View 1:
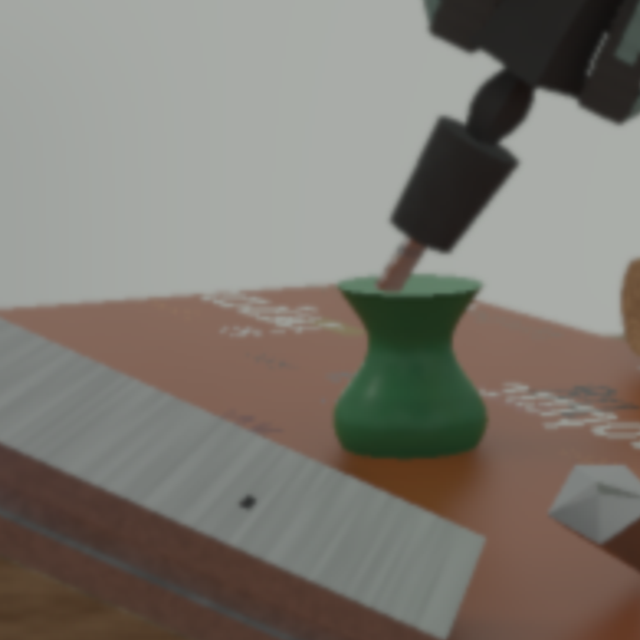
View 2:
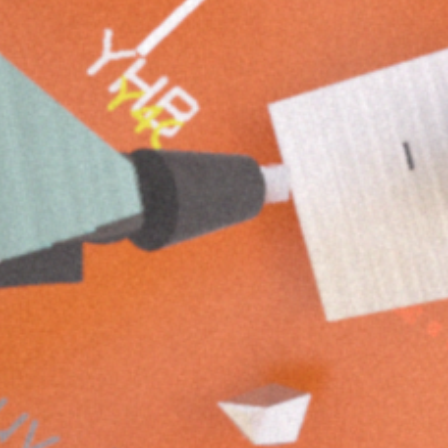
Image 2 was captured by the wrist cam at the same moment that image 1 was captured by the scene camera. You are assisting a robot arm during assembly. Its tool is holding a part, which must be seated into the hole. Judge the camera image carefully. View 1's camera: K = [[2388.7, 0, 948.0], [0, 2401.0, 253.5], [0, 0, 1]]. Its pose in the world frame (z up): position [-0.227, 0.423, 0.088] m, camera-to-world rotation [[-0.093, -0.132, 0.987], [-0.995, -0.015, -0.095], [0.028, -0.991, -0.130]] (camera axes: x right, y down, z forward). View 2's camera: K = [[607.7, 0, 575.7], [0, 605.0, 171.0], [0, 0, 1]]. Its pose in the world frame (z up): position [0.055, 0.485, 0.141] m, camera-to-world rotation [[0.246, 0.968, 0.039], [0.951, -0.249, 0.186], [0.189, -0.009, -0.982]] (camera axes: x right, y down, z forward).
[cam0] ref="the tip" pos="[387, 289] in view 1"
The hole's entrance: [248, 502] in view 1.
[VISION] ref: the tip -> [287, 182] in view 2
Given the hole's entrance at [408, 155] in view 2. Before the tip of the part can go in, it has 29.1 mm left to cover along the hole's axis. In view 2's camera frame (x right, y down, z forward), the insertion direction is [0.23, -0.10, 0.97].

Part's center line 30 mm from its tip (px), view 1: [524, 68]
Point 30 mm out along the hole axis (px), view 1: [358, 268]
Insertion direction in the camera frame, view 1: [-0.44, 0.89, 0.08]
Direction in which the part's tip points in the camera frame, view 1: [-0.54, 0.83, 0.10]
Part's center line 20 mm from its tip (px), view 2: [148, 199]
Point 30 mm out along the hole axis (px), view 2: [302, 171]
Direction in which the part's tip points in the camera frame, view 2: [0.34, -0.08, 0.94]
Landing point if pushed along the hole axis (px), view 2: [391, 164]
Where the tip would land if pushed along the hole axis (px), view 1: [280, 514]

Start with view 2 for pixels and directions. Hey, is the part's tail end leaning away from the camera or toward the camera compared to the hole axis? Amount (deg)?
Away, 7 deg

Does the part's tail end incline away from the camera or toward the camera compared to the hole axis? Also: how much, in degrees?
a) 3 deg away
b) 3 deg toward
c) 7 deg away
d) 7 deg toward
c

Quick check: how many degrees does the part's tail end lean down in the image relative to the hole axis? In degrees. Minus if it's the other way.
-2

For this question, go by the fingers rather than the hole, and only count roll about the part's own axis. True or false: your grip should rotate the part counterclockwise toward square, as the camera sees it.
True

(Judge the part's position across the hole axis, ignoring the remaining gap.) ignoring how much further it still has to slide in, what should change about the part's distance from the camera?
make it closer

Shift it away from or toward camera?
Toward

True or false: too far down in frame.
True

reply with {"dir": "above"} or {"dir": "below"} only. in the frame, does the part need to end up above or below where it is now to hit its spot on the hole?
{"dir": "above"}

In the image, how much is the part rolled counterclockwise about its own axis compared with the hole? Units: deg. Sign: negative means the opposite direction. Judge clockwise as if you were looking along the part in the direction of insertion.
-22

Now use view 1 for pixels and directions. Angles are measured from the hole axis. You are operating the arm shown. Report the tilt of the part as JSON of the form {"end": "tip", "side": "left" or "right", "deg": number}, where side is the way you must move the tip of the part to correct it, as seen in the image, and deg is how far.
{"end": "tip", "side": "right", "deg": 6}
